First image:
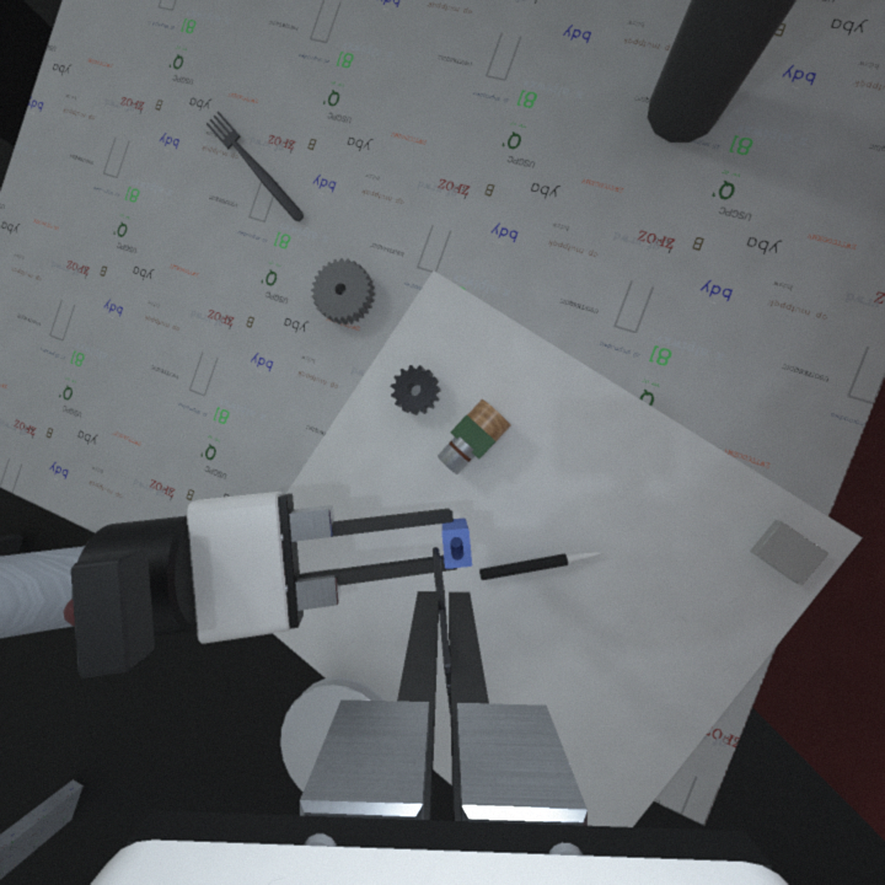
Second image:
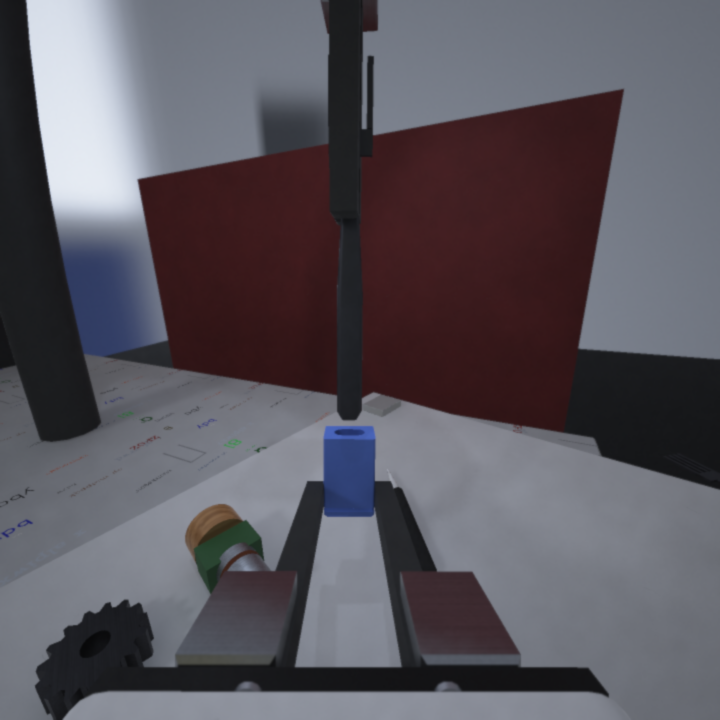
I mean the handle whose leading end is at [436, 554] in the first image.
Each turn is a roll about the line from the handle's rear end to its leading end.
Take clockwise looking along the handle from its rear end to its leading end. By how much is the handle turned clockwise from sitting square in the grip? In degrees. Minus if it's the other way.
-8
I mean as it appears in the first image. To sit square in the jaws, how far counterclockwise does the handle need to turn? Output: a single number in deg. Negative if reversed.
-8
